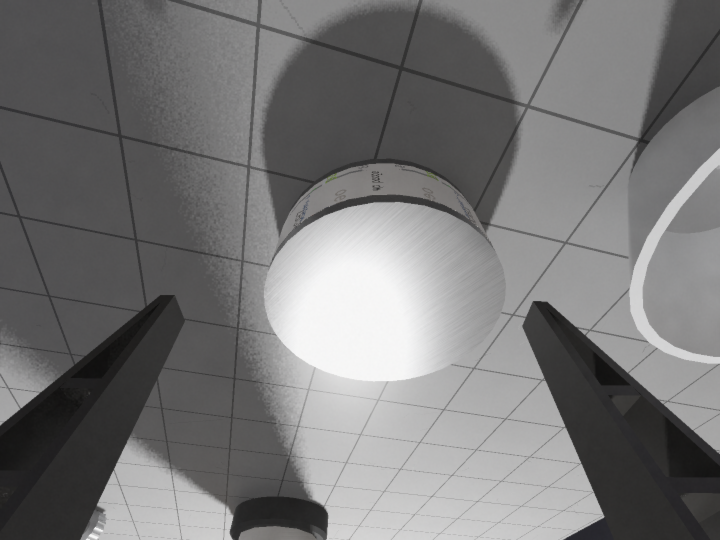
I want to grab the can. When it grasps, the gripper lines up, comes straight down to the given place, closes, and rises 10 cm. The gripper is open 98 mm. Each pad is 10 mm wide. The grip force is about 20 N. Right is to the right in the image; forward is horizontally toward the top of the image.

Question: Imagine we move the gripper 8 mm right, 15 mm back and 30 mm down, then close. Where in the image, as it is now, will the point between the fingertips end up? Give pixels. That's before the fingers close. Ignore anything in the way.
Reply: [377, 285]

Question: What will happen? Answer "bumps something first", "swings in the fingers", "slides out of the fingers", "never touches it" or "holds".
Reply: holds
